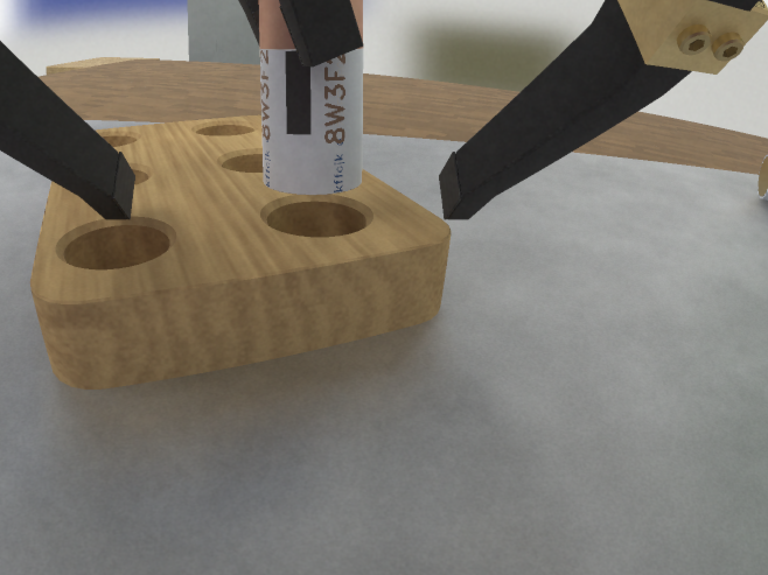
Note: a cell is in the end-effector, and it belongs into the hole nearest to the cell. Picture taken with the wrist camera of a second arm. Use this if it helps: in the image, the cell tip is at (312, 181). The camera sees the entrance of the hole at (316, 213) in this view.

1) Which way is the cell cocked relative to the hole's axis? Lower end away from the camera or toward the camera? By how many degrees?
Toward, 3°
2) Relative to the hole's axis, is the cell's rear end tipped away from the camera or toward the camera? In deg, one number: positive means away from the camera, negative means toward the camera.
3
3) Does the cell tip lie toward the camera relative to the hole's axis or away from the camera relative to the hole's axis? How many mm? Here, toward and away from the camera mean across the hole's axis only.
Toward, 2 mm
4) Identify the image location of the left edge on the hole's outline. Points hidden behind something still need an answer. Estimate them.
(267, 212)
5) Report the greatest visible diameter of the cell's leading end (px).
98 px
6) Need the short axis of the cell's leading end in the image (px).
27 px
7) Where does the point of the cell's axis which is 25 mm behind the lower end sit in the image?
(311, 86)
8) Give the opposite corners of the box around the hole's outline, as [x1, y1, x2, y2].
[267, 195, 366, 234]
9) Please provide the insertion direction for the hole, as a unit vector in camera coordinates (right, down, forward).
[0.00, 0.94, 0.34]
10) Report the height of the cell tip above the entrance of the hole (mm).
10 mm
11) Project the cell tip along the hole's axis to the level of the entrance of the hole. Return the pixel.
(311, 215)
